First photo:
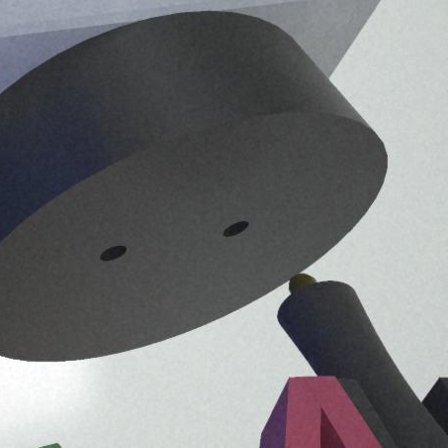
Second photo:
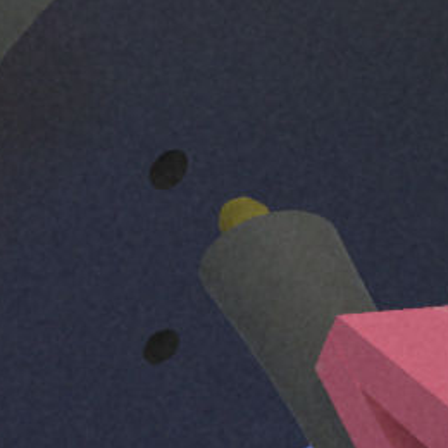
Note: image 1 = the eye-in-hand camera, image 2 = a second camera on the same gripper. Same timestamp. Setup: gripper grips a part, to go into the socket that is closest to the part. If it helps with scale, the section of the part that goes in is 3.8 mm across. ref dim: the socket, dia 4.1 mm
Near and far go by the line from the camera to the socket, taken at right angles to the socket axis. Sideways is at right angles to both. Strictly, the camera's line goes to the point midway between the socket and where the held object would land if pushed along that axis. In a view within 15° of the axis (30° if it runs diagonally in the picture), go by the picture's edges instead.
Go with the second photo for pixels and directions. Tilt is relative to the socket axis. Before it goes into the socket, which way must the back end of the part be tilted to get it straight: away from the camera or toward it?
The back end must be tilted 3° away from the camera.
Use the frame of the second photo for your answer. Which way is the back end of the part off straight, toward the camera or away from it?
Toward the camera, by 3°.
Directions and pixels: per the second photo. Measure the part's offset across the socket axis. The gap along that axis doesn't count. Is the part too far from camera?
No
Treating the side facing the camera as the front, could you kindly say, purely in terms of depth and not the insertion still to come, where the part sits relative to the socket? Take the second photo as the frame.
In front of it
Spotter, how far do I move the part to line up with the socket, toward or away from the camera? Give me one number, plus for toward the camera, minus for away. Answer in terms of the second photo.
-3.7 mm
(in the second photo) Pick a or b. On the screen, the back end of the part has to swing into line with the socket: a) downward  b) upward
b
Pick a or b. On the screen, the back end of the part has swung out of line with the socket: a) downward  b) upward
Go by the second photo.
a
